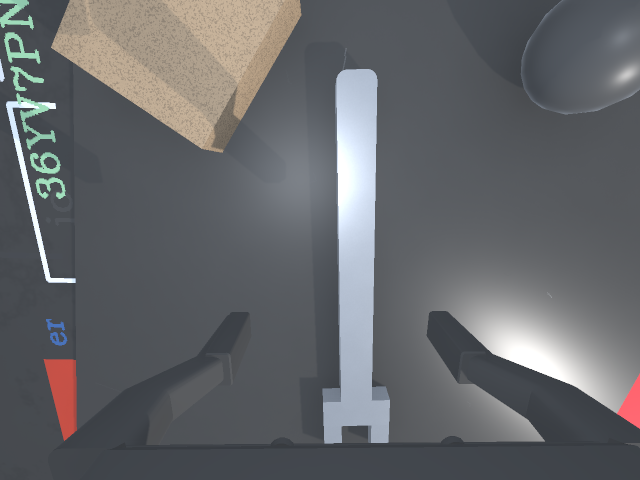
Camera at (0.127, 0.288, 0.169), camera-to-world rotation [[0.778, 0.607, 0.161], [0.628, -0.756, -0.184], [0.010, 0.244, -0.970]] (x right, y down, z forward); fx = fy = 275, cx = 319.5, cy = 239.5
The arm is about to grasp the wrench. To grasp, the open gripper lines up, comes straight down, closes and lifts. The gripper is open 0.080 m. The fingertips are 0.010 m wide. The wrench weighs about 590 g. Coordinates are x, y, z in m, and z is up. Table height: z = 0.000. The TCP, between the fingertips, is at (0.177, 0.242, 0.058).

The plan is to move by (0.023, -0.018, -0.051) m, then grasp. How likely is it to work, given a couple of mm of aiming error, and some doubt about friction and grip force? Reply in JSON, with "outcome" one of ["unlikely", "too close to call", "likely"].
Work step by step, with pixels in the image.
Open fingertips: (281, 321) and (403, 320)
Their height above the table: 0.006 m
Way in: clear.
The fingers overlap it by 0.006 m from their tips.
Width at the pads: 0.020 m
Once gripped, the pads press on it head-on.
Weight: about 590 g
Center of mass: (355, 309), 0.008 m horizontally from the middle of where it's gripped
The pads can hold that.
Answer: {"outcome": "likely"}
